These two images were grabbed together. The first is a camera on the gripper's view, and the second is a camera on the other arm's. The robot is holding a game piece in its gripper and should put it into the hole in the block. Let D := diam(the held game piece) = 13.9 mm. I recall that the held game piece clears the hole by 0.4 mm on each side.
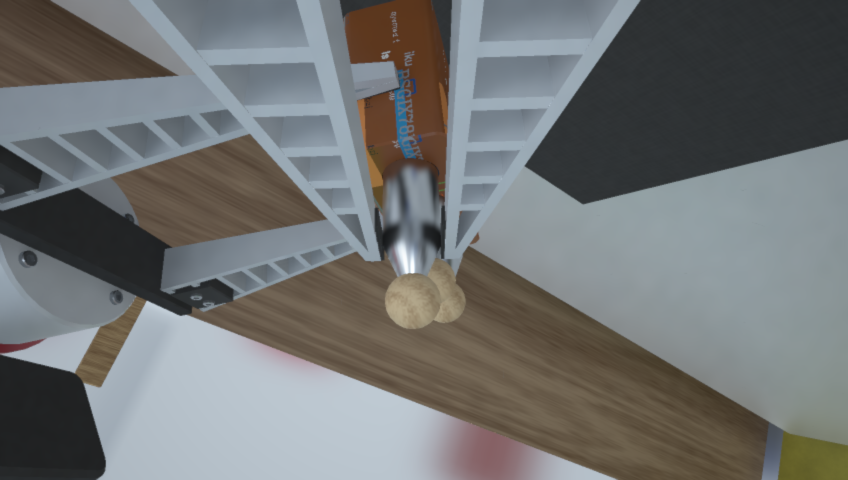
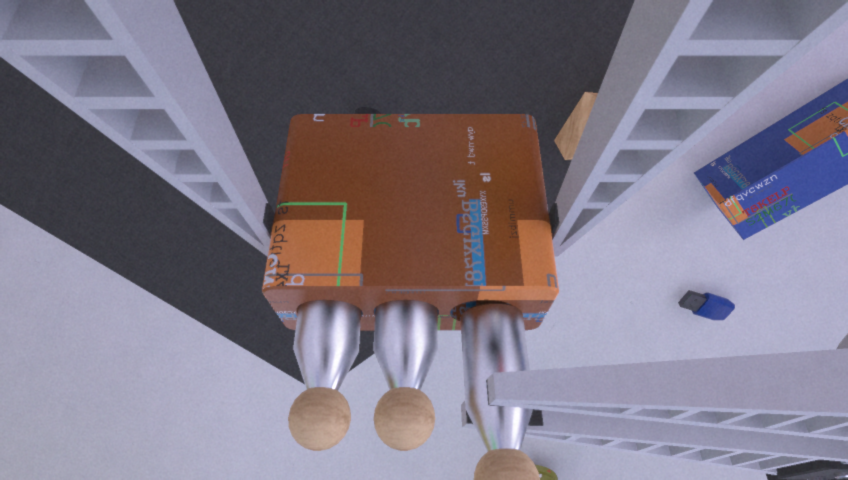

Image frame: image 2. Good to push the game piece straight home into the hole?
No. Tilt the game piece's tail end 3 deg away from the camera, pivoting on its leading end. Shift the game piece 1.8 mm left and 0.6 mm towards the camera. Then guide it straight in.
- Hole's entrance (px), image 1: (410, 175)
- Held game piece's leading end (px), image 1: (410, 173)
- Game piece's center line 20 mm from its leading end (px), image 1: (411, 244)
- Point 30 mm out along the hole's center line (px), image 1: (419, 284)
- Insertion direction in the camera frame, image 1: [-0.08, -0.89, 0.45]
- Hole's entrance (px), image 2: (482, 312)
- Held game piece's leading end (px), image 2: (491, 315)
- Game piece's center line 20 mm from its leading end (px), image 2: (499, 406)
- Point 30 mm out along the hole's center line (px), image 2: (491, 457)
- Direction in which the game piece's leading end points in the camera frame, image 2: [-0.02, -0.85, 0.53]
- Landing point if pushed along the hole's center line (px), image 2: (491, 313)
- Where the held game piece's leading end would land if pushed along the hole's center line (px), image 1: (410, 171)
